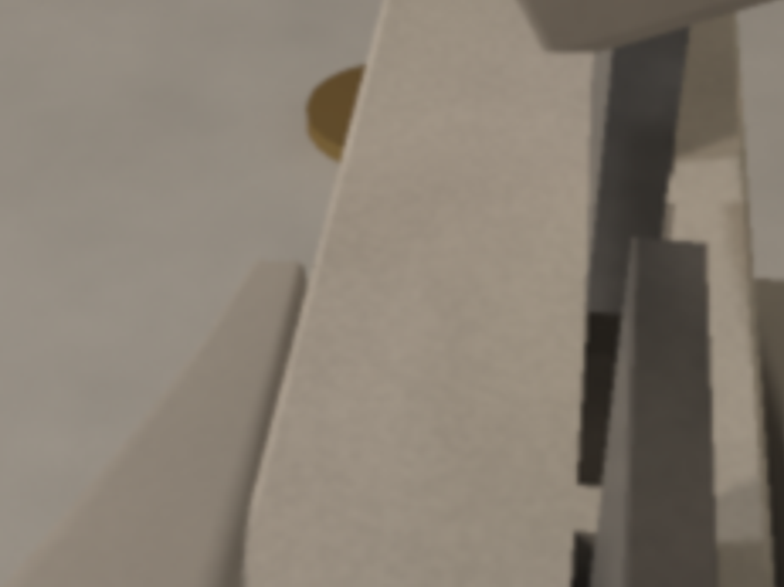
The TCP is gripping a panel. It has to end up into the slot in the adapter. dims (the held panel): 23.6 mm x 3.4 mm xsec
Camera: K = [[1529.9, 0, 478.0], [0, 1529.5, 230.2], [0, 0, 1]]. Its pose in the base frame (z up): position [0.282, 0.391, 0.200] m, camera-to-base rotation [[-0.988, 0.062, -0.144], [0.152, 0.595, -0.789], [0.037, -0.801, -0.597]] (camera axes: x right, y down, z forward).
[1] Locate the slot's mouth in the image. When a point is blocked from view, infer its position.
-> [630, 330]
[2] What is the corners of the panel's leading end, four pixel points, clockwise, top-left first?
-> [590, 86], [643, 90], [650, 319], [585, 314]
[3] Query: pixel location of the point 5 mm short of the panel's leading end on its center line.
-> [625, 115]
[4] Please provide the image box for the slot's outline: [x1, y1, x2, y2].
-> [576, 197, 677, 494]
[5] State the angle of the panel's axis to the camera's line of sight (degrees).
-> 57
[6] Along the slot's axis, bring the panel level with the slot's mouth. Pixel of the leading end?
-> [601, 337]
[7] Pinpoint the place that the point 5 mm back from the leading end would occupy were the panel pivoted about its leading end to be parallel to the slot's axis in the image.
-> [625, 120]
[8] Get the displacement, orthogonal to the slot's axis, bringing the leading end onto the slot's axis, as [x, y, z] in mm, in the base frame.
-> [-2.0, -0.4, 0.1]
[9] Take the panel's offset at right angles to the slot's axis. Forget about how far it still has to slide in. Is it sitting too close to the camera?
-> Yes
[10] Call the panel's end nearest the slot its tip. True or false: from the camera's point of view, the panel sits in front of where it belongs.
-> True
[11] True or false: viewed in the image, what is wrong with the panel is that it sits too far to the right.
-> False
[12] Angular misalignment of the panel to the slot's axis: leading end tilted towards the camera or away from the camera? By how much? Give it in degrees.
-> 5° towards
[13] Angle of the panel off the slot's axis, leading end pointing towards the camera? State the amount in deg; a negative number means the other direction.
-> +5
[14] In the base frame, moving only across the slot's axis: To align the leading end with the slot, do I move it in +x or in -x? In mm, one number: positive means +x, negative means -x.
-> -2.0
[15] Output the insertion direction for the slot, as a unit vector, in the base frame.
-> [-0.02, -0.06, -1.00]
